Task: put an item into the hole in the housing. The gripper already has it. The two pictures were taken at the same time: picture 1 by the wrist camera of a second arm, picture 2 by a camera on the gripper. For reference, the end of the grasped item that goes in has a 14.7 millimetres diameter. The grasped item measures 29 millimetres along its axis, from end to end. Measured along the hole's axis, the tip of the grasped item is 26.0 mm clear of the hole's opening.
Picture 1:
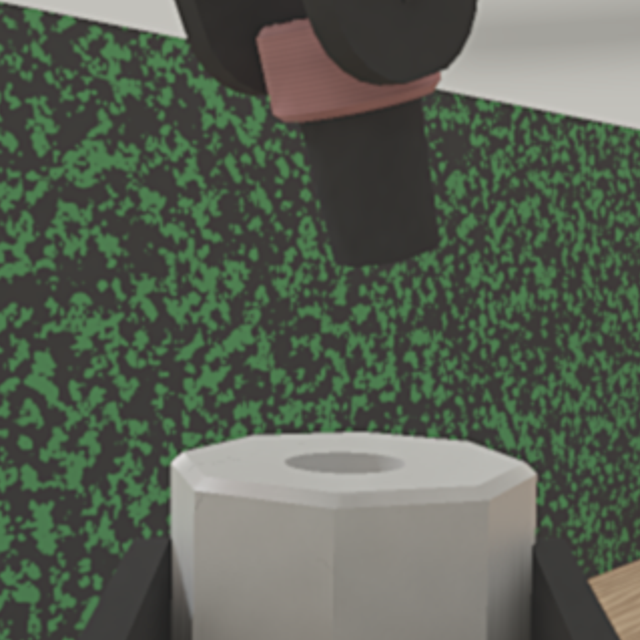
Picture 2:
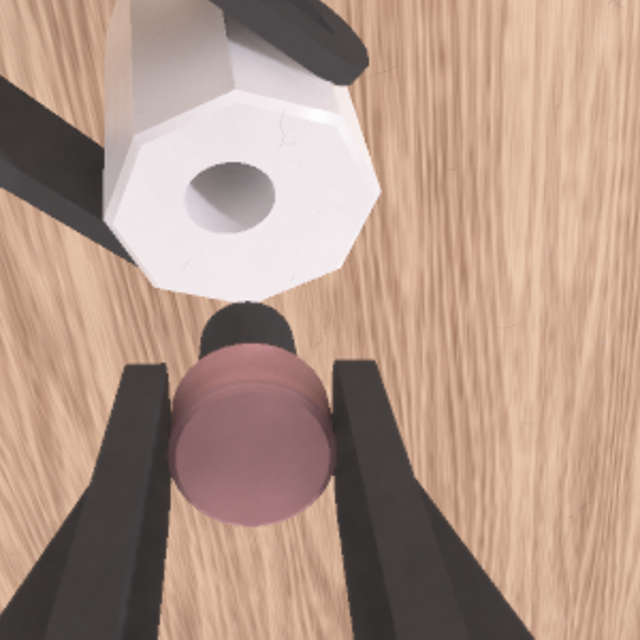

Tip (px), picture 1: (386, 250)
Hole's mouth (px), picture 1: (345, 462)
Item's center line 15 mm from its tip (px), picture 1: (363, 131)
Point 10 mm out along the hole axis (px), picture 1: (346, 380)
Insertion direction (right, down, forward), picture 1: [-0.01, 1.00, 0.04]
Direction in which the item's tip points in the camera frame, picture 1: [0.20, 0.94, 0.29]
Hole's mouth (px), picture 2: (229, 198)
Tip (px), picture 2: (247, 343)
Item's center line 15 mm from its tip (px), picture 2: (249, 397)
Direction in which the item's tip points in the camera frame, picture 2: [-0.02, -0.29, 0.96]
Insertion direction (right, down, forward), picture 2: [-0.10, -0.58, 0.81]
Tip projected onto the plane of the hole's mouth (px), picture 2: (231, 227)
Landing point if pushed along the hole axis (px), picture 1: (383, 457)
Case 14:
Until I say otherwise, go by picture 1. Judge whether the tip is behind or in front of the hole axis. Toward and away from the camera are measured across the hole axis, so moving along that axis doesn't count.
Behind
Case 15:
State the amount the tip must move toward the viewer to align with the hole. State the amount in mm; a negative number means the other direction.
4.0
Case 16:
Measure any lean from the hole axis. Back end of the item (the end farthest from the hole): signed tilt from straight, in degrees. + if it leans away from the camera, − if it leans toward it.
-15°
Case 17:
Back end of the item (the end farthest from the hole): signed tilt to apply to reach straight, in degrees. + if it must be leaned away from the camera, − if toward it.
15°
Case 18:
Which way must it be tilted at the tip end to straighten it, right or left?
left
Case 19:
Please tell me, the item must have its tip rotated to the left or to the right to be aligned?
To the left.
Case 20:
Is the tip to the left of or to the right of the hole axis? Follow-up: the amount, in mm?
Right, 4.7 mm
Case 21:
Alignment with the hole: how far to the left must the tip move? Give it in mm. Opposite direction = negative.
4.7
